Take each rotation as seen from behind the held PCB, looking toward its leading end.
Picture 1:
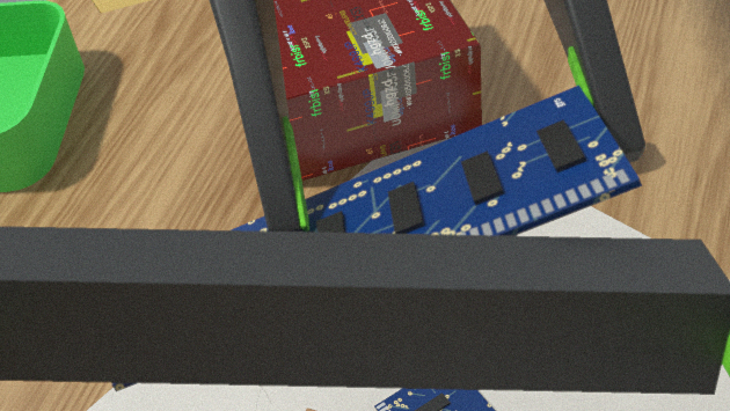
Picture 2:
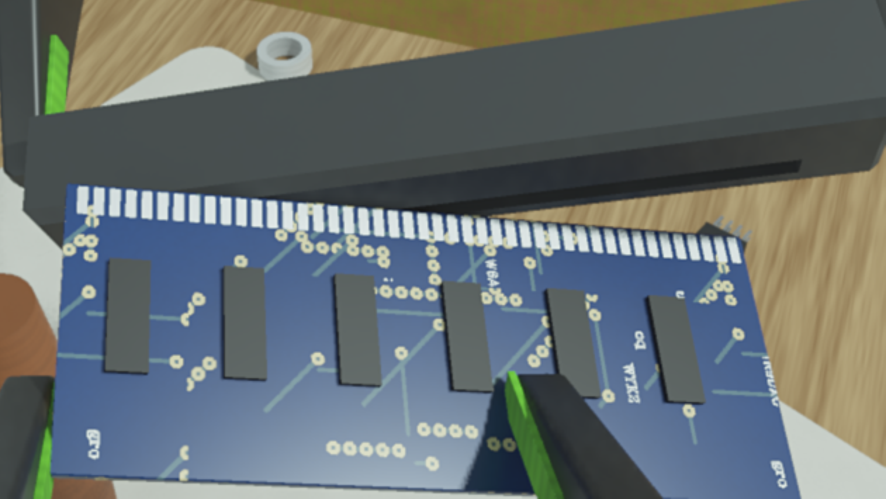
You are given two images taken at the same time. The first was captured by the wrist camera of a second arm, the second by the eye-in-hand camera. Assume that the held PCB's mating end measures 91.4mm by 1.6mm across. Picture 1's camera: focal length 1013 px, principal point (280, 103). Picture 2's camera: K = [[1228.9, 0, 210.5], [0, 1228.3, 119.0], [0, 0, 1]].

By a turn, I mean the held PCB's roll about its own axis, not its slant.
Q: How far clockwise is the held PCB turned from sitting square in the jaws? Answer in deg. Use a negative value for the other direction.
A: 11
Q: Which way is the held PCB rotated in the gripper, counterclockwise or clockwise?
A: clockwise
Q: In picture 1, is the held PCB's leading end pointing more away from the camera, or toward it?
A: toward
